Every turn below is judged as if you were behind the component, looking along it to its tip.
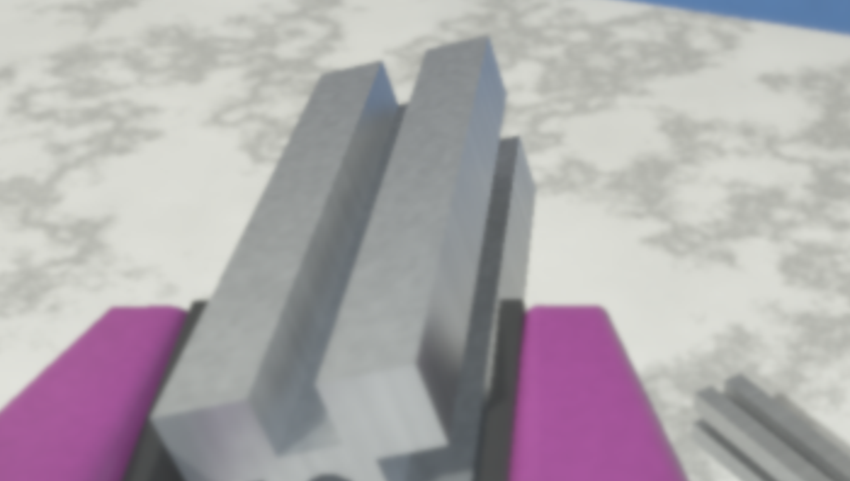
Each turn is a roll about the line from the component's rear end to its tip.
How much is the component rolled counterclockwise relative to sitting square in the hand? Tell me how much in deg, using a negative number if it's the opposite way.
13
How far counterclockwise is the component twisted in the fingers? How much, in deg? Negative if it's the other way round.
13
